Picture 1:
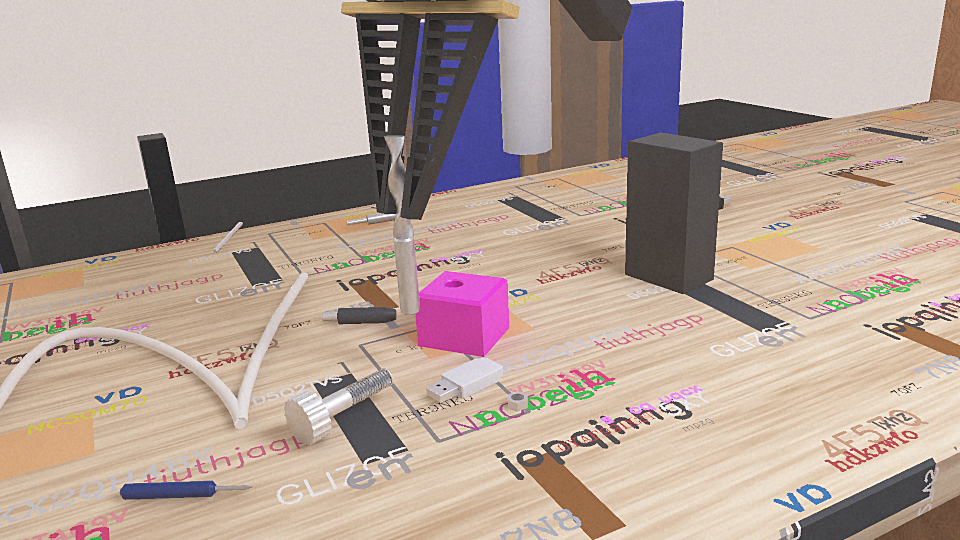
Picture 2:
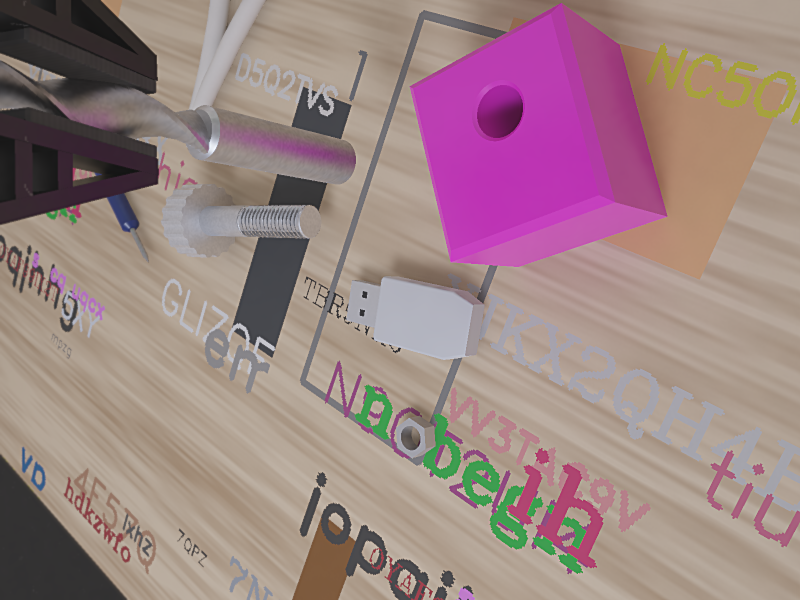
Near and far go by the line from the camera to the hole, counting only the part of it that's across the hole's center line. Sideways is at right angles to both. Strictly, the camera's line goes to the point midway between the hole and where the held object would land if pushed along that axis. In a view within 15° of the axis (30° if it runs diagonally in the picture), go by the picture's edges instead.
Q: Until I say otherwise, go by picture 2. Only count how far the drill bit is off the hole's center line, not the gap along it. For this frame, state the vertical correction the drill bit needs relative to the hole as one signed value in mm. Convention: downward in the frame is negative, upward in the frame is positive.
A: +20 mm
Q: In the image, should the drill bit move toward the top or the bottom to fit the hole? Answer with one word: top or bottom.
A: top
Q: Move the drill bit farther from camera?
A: No
